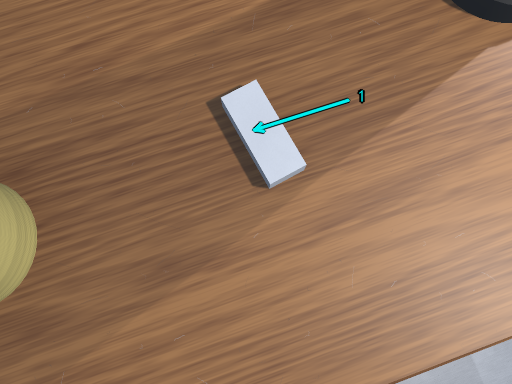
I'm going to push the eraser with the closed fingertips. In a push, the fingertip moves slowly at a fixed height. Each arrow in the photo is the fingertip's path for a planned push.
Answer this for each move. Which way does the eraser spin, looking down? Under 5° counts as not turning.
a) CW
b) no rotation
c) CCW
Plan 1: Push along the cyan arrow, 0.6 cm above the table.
c
